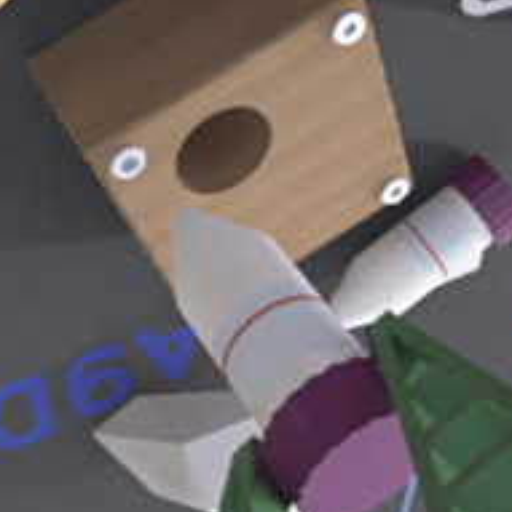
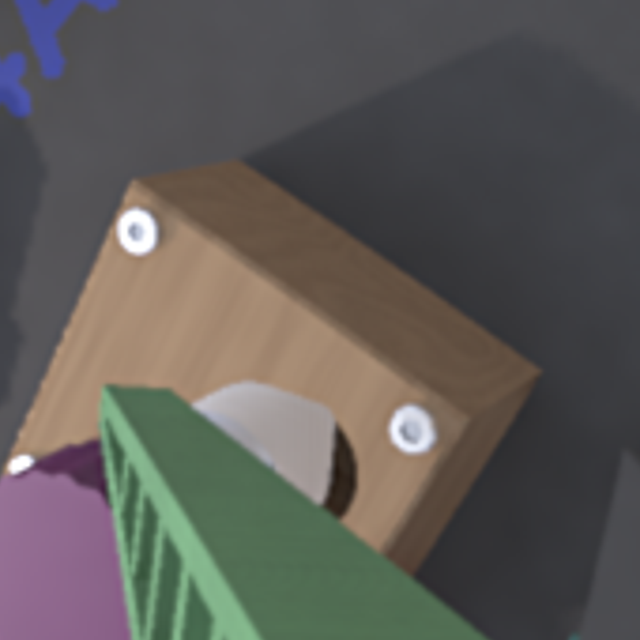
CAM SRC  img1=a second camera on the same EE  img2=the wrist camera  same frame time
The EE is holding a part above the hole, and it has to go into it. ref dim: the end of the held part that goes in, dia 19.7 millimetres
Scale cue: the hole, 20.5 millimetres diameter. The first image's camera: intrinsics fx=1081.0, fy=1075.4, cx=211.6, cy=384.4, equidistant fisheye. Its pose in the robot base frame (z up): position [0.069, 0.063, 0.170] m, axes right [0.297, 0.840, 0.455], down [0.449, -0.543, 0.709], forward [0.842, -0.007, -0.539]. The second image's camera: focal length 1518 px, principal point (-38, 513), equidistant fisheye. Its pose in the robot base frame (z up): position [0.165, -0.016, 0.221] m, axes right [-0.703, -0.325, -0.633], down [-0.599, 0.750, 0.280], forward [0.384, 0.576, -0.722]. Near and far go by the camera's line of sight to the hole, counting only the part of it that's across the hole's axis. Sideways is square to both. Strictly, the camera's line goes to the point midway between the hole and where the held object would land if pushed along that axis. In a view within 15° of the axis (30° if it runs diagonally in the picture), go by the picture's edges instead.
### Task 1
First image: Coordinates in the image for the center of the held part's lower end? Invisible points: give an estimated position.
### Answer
(182, 217)

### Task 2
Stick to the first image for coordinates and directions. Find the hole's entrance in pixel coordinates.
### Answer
(224, 151)

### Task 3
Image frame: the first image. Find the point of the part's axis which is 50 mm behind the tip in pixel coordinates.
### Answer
(327, 410)

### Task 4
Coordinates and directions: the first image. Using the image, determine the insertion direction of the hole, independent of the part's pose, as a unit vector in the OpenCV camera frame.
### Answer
[-0.45, -0.71, 0.54]

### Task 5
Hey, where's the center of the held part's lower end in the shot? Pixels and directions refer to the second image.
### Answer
(318, 421)

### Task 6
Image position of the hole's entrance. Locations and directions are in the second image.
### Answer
(294, 467)

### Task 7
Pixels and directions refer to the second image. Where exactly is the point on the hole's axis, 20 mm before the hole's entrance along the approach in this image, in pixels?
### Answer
(226, 506)

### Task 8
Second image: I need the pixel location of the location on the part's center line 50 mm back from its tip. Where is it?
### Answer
(121, 545)

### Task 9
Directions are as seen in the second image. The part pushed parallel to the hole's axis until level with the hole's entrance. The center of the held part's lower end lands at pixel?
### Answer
(351, 403)

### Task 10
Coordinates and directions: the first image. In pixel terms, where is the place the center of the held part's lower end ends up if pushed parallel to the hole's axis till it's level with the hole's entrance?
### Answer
(157, 182)

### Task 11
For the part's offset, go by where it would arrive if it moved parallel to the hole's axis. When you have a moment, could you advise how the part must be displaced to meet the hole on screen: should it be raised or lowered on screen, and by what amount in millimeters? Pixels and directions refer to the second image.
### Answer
Lowered, 4.1 mm

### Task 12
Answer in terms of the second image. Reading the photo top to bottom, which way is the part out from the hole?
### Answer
Toward the top

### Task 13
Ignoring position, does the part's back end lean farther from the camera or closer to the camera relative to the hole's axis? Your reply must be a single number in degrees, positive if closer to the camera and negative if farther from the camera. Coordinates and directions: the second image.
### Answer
0

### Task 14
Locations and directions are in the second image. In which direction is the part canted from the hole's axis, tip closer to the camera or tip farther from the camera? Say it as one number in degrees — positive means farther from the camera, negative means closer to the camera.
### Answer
0

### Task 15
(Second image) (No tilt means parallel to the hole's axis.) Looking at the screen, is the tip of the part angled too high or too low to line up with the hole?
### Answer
Too high

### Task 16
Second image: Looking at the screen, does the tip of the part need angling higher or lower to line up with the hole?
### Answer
Lower

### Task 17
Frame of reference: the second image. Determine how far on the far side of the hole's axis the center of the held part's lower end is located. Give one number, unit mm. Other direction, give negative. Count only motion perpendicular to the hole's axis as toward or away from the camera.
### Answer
-13.4
